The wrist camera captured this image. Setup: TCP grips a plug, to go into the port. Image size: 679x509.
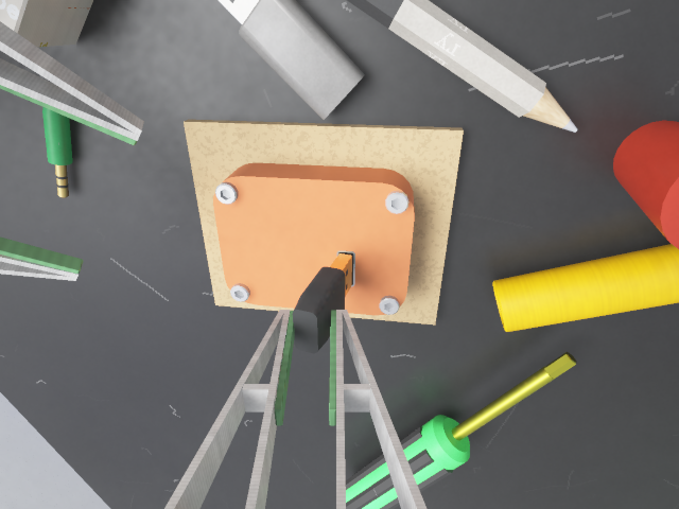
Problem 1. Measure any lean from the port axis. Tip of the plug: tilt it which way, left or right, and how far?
10.9° to the left
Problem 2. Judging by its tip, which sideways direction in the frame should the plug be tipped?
Left
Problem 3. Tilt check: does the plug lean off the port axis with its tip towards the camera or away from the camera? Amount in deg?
2.4 deg towards
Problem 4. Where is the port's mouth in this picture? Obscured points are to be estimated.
[345, 269]
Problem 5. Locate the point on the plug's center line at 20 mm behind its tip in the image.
[323, 303]
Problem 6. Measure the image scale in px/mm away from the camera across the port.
2.6
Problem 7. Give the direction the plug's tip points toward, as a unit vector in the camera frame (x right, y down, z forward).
[0.33, -0.47, 0.82]
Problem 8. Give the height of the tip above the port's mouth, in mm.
0.6
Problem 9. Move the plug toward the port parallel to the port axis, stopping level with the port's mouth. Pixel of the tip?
[345, 269]
